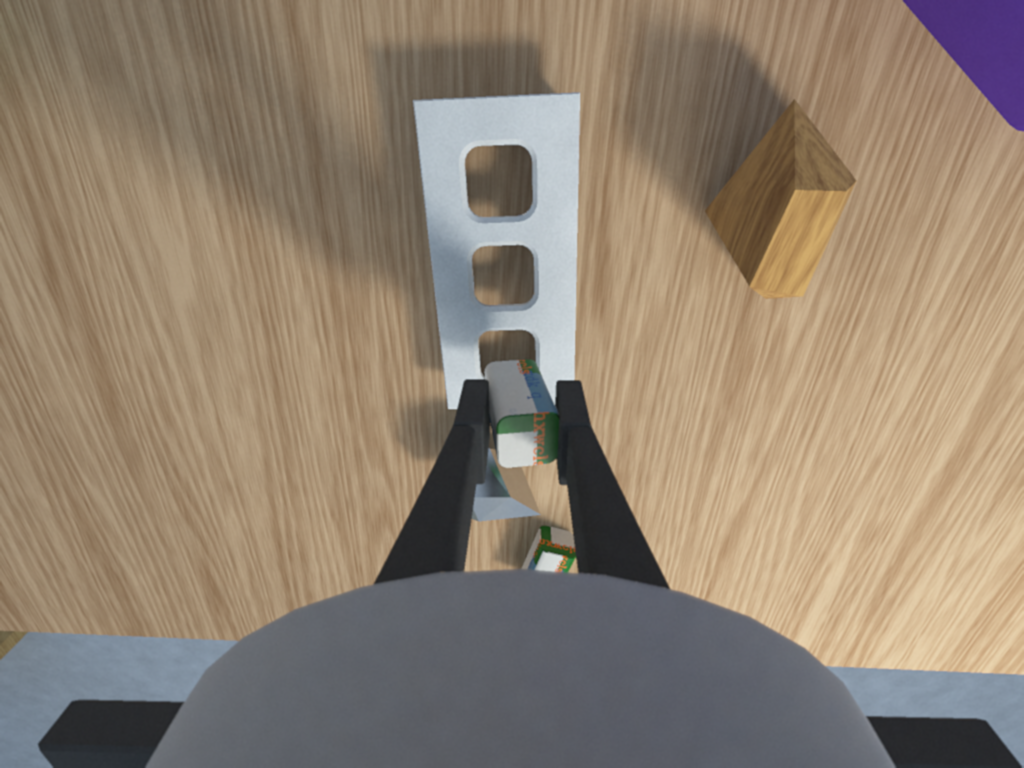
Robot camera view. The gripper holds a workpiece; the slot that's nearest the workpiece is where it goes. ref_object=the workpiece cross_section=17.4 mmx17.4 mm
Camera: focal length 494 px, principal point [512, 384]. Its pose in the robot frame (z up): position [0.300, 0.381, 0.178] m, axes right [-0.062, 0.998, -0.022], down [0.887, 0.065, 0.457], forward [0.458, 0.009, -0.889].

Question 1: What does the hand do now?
Swing the workpiece's tail end 10° left, pivoting on its tip. Roll it 2° counterclockwise, as seen from its tail end. Shift the workpiece 2.0 mm left. Then guide it straight in.

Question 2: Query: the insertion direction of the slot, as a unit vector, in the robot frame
[0.00, 0.00, -1.00]

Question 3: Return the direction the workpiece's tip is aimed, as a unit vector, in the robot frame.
[-0.03, -0.17, -0.98]

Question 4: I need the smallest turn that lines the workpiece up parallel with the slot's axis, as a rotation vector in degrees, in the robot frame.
[10, -2, 0]

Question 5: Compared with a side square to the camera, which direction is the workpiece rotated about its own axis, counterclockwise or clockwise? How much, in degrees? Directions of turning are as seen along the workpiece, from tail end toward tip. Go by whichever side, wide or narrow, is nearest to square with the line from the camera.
Clockwise, 15°
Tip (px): [511, 383]
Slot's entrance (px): [507, 358]
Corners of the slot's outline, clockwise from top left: [476, 332], [535, 330], [536, 383], [480, 384]
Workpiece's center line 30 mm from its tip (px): [527, 436]
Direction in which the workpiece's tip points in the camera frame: [-0.15, -0.48, 0.86]
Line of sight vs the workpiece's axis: 30°
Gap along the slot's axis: 18.1 mm
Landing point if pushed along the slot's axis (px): [512, 360]
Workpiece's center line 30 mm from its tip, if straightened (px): [508, 433]
